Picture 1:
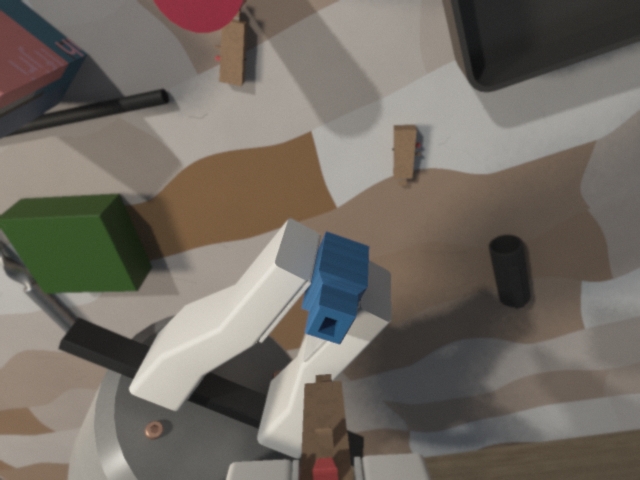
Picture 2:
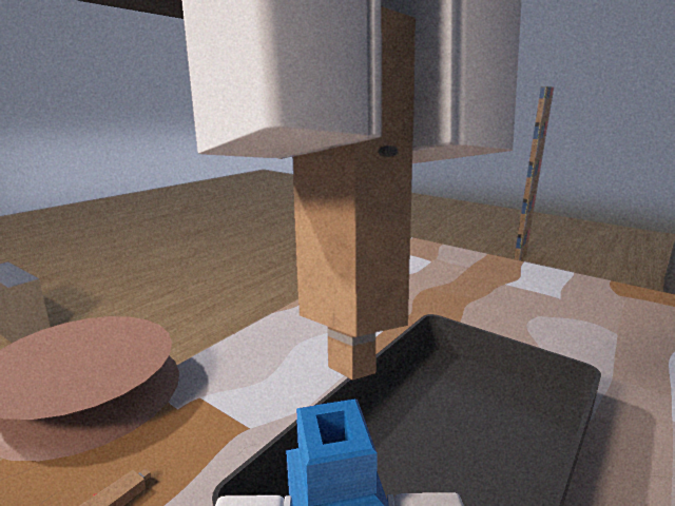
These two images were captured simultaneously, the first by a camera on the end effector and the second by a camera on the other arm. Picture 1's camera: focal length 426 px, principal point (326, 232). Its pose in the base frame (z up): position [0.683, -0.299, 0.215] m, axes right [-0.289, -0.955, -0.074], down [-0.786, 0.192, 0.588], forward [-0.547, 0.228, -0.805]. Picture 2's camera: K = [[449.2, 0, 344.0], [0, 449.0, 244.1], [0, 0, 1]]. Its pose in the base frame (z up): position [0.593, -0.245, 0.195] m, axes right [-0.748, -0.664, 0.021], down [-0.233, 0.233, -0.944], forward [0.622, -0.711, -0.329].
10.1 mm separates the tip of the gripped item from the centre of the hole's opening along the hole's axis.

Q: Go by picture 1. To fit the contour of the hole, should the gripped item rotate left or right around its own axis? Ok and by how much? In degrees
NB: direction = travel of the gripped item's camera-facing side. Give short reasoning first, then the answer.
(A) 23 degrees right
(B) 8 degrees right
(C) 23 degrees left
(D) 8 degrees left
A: Across its tip, its midline runs from (316, 383) to (331, 382)
Matched to the hole, that would run from (316, 381) to (331, 385)
So it's rolled about 23° left
So: A

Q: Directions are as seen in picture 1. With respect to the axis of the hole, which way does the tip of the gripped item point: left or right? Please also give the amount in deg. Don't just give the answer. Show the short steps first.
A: Tip at (324, 383)
10 mm back along its center line: (325, 426)
If it were straight, that would be at (317, 435)
The difference has a component of 7.0 px right
At about 6.09 px/mm, that's 7.0 / 6.09 = 1.1 mm
Its tail end leans asin(1.1 / 10) = 6° that way, so its tip points left
So: left, 6 degrees

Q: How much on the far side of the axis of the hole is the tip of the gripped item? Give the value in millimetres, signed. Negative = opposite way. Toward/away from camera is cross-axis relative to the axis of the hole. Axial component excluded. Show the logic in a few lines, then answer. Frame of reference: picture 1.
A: Picture 1: tip at (324, 383), hole at (329, 326)
Picture 2: tip at (351, 370), hole at (334, 426)
Let g be the gap along the axis, d the offset away from picture 1's camera, and s the offset to the right in picture 1
s ≈ 0.3 mm
In picture 1 it looks 10.2 mm out along the axis: 0.75 g + 0.66 d = 10.2
In picture 2 it looks 5.2 mm out along the axis: 0.75 g - 0.6 d + 0.28 s = 5.2
Solving: g = 10.0 mm, d = 4.0 mm
So: 4.0

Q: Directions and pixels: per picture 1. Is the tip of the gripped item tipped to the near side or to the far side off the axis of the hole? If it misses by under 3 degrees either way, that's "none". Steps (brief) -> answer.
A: If it were straight, the gripped item would be seen about 56° from end-on
It's seen about 42° from end-on
Its tail end leans 56 - 42 = 14° to the near side, so its tip points to the far side
So: far side
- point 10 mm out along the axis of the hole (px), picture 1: (324, 369)
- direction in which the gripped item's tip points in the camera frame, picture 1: [-0.03, -0.39, 0.92]
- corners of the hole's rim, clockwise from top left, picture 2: (315, 414), (344, 410), (353, 439), (322, 444)
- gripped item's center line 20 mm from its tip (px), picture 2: (349, 172)
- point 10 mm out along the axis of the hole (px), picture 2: (332, 352)
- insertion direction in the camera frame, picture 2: [0.01, 0.94, 0.34]
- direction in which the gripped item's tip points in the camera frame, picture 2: [0.01, 1.00, 0.08]
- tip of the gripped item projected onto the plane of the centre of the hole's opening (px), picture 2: (351, 448)
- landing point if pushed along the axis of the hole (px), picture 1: (329, 340)
